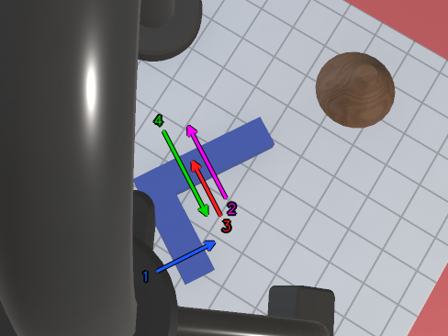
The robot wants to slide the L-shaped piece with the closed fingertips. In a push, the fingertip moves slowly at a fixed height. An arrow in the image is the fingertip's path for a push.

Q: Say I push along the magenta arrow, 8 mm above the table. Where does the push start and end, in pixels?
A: From (225, 197) to (188, 127)

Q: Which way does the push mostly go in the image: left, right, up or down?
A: up

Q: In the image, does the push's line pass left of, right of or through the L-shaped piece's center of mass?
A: Right of it

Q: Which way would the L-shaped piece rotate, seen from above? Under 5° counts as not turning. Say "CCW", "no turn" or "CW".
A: CCW
